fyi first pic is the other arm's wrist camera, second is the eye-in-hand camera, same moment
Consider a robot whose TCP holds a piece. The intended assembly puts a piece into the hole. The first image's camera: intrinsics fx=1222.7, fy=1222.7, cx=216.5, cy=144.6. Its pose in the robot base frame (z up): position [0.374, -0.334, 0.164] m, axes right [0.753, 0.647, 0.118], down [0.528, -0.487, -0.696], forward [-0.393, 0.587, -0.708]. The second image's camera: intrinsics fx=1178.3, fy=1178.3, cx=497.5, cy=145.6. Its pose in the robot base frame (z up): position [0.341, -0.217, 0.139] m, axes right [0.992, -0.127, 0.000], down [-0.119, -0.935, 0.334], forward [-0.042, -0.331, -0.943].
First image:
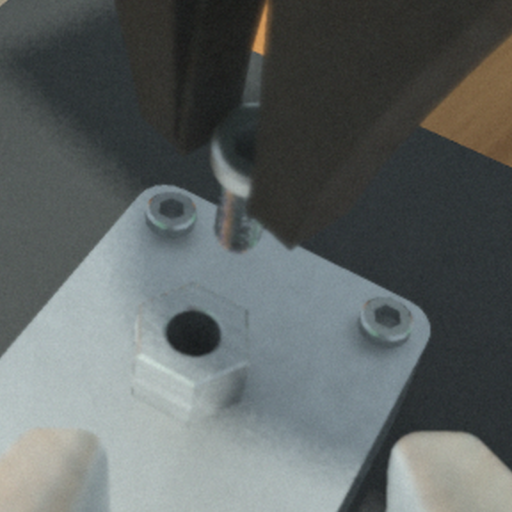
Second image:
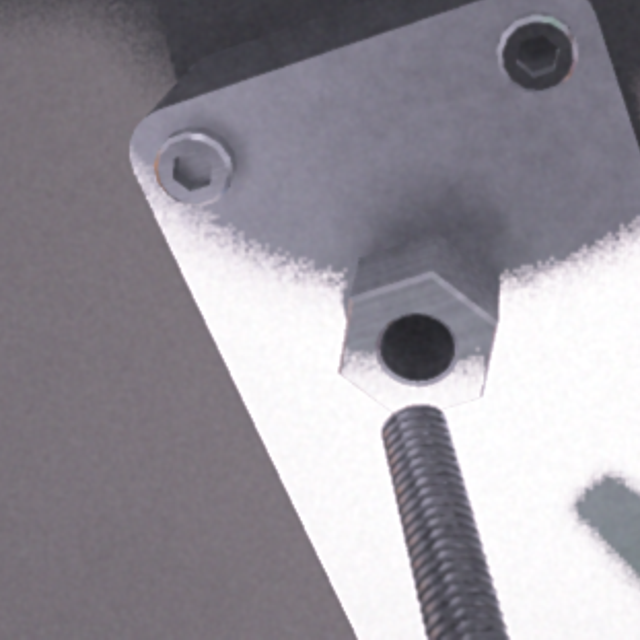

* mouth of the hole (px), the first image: (194, 331)
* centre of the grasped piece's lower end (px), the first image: (237, 231)
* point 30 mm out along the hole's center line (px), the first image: (227, 145)
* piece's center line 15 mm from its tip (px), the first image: (248, 182)
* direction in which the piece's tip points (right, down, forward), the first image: [-0.05, 0.37, 0.93]
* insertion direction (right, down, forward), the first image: [-0.12, 0.70, 0.71]
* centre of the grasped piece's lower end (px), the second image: (413, 425)
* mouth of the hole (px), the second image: (417, 350)
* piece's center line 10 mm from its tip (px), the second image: (444, 547)
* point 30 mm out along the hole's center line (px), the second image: (384, 601)
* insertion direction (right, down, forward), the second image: [0.00, -0.33, 0.94]
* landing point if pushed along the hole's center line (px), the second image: (426, 317)
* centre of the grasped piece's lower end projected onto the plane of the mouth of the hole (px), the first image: (219, 322)

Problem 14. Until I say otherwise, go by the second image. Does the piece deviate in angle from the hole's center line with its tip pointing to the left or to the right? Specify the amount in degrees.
17 degrees left

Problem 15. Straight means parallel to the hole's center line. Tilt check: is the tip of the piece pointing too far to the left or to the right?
left

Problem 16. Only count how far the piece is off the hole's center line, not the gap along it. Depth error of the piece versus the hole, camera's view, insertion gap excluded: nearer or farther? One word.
nearer

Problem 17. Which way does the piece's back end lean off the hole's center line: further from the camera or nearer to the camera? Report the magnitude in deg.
16 degrees further

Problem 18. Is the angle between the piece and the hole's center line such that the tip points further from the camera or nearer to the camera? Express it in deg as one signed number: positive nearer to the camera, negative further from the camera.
16

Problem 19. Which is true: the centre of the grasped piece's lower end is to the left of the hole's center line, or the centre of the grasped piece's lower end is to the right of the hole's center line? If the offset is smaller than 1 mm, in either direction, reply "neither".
neither

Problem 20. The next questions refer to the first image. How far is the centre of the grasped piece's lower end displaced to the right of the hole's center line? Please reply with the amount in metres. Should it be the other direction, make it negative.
0.0026

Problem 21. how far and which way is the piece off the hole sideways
2.6 mm right

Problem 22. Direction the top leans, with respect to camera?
Toward the camera.

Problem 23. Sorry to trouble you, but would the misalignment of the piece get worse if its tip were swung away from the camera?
Yes
